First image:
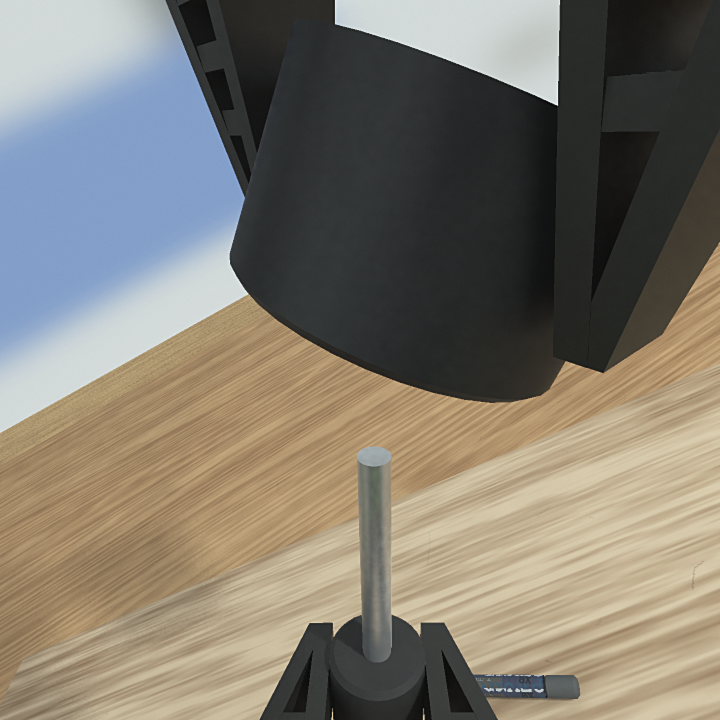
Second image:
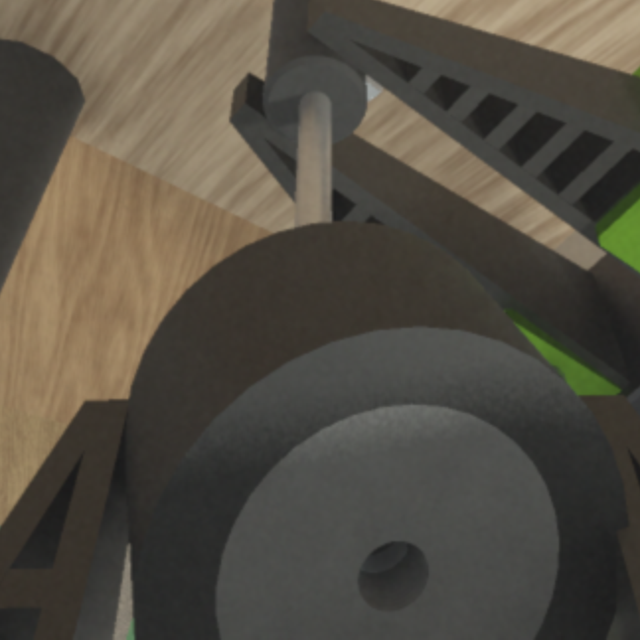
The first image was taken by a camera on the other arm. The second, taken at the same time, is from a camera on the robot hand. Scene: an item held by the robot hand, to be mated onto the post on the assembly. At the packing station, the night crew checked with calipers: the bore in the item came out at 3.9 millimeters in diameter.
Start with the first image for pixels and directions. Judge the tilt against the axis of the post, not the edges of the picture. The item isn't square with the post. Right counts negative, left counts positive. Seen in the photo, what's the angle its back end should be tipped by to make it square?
22°
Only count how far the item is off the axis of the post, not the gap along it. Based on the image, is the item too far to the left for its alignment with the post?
No
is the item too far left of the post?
no
